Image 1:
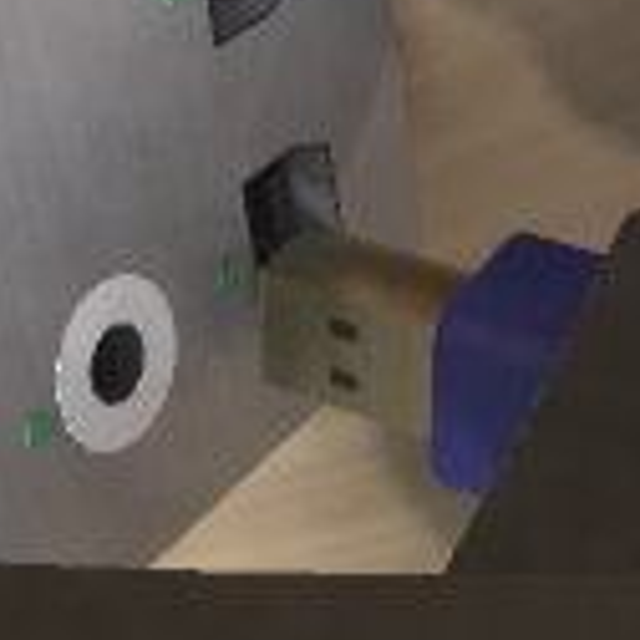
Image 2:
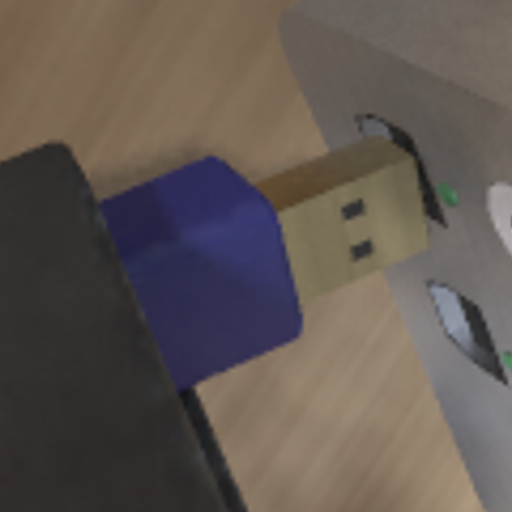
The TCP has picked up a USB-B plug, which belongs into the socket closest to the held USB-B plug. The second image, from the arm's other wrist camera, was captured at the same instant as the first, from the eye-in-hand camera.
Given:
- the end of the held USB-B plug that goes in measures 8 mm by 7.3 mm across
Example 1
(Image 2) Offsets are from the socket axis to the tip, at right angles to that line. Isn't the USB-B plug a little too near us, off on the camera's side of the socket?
Yes

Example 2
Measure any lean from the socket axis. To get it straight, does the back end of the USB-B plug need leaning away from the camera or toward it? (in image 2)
Away from the camera

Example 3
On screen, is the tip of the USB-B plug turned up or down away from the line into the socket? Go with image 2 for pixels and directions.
down

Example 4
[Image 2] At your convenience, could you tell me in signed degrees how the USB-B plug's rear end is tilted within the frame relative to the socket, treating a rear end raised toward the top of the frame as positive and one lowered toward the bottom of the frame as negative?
+12°

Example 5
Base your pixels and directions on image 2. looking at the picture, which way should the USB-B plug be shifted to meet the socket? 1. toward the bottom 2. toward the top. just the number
2

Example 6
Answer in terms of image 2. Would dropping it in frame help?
No

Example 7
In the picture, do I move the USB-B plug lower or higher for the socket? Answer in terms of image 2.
Move it higher in the picture.
